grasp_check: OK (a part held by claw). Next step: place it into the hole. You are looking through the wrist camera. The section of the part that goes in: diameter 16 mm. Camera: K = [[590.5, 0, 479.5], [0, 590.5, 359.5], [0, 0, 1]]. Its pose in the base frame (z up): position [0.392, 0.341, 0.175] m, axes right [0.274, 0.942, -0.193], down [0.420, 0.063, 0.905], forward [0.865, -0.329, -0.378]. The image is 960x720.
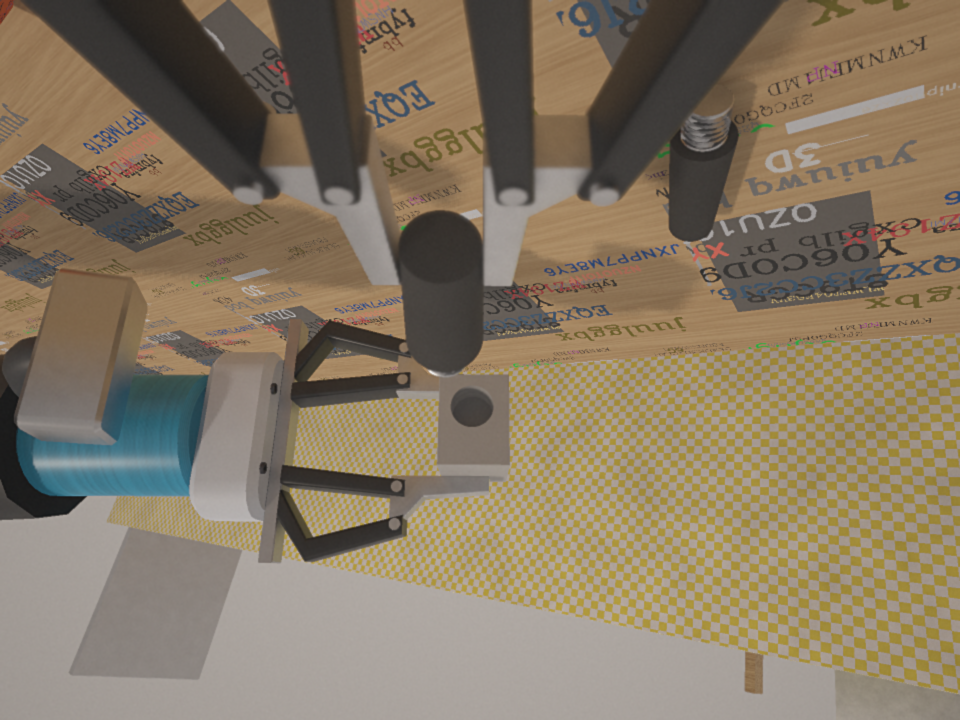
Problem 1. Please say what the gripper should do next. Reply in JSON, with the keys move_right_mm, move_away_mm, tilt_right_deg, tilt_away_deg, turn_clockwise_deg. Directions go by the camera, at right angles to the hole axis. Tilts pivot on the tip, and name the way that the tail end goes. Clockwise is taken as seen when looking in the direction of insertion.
{"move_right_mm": 7.2, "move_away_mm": -3.9, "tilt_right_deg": -2, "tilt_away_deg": 0, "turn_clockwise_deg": 0}
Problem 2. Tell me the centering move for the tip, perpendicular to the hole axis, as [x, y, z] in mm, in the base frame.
[2.3, 7.7, 1.5]
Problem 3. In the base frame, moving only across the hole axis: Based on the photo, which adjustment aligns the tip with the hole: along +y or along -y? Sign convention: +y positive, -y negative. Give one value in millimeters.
8
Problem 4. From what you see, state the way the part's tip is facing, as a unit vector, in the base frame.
[0.95, -0.32, -0.04]
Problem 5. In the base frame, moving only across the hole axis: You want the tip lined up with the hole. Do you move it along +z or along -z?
+z
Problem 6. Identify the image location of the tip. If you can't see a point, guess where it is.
(445, 354)
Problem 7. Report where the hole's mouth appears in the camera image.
(472, 406)
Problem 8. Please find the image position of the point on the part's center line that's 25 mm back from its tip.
(444, 323)
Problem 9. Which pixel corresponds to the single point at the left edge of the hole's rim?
(450, 408)
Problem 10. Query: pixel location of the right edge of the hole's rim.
(493, 403)
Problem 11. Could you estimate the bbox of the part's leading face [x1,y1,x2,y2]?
[422, 333, 468, 376]
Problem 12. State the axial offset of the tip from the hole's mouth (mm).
49
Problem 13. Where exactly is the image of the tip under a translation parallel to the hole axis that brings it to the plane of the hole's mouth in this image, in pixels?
(452, 398)
